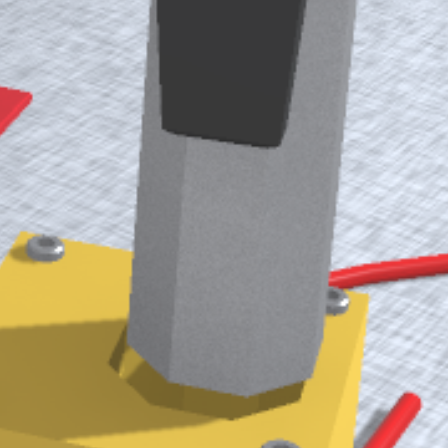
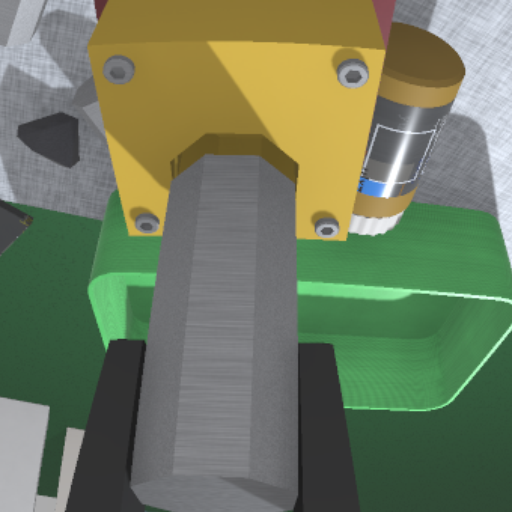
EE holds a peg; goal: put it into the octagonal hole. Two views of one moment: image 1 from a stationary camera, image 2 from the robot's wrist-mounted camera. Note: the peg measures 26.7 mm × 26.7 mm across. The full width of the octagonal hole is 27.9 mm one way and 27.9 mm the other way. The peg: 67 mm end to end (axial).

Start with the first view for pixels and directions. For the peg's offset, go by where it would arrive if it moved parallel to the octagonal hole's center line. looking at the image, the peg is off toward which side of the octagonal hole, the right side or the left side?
the right side
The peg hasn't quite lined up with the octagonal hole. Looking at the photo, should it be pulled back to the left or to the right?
It should be pulled back to the left.
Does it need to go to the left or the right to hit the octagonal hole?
left
